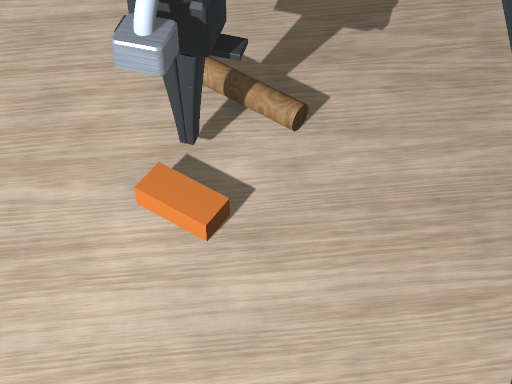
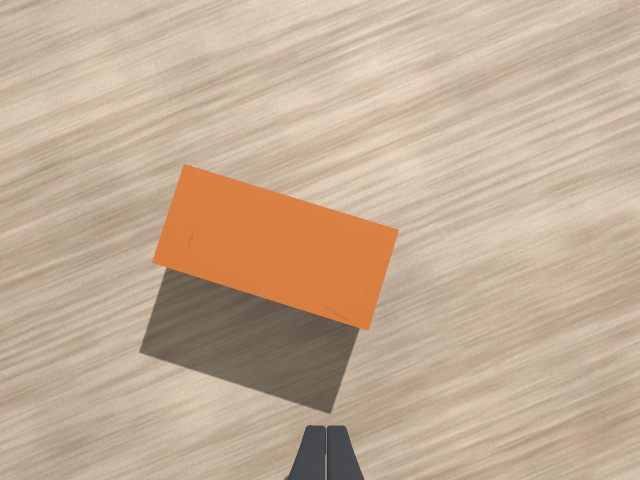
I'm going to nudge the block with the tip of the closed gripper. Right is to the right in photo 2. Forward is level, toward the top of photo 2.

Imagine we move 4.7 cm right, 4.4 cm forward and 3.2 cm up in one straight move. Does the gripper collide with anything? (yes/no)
no
